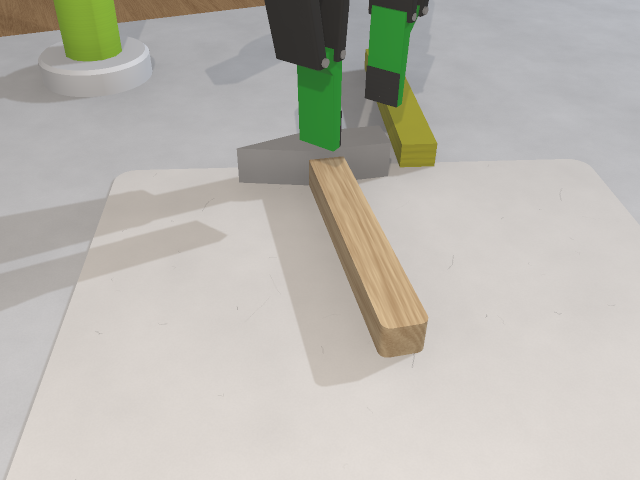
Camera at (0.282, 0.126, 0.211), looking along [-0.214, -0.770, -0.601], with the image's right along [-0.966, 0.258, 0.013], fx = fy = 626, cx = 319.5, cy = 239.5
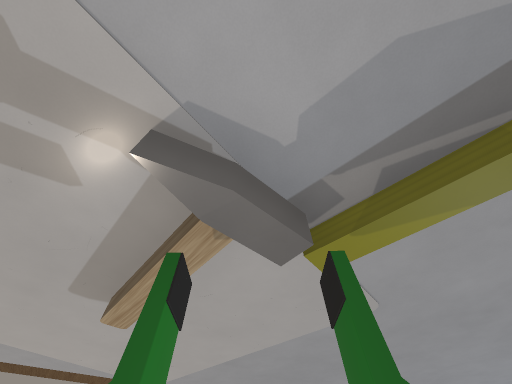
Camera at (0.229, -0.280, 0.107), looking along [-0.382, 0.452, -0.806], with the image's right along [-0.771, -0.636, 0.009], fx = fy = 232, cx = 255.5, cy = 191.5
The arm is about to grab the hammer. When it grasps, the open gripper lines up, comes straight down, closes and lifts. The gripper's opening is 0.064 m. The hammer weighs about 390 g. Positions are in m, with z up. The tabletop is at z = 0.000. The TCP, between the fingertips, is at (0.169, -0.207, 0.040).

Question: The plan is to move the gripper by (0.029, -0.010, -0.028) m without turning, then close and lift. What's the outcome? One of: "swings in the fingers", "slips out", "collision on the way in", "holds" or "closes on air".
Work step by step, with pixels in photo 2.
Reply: Open fingertips: (159, 189) and (287, 187)
Their height above the table: 0.012 m
Way in: clear.
The fingers overlap it by 0.013 m from their tips.
Width at the pads: 0.051 m
Once gripped, the pads press on it about 5° from head-on.
Weight: about 390 g
Center of mass: (233, 214), 0.017 m horizontally from the middle of where it's gripped
The pads can hold that.
Answer: holds

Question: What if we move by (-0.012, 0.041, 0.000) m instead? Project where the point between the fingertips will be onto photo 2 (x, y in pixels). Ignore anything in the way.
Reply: (226, 310)

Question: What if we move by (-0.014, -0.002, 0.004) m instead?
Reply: (280, 285)

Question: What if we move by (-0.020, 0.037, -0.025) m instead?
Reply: (243, 273)

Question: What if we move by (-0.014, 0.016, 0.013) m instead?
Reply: (257, 317)

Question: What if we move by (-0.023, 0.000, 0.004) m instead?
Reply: (292, 292)

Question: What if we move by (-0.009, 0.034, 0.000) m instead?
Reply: (230, 303)
